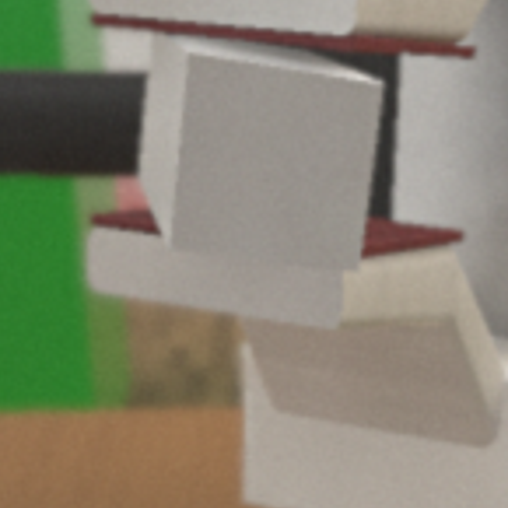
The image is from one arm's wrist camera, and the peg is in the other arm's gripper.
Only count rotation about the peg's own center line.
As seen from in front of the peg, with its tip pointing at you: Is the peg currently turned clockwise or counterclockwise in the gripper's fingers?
Clockwise
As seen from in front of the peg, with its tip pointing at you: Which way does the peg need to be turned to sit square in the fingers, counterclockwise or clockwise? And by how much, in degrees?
Counterclockwise, 4°
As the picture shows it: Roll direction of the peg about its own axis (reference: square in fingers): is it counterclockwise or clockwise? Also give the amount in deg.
Clockwise, 4°
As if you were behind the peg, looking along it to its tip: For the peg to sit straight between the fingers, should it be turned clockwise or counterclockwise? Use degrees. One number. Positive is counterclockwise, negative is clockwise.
-4
